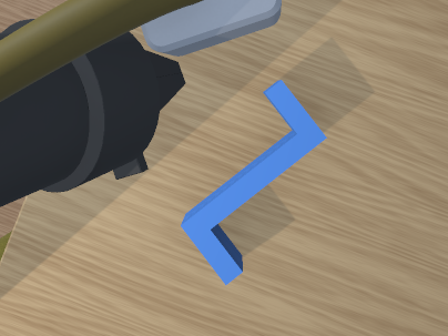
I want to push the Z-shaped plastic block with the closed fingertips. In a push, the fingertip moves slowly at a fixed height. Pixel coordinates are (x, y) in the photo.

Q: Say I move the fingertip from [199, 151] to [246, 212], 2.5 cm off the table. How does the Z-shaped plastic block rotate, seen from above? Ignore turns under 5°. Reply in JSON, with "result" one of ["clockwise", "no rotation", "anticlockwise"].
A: {"result": "anticlockwise"}
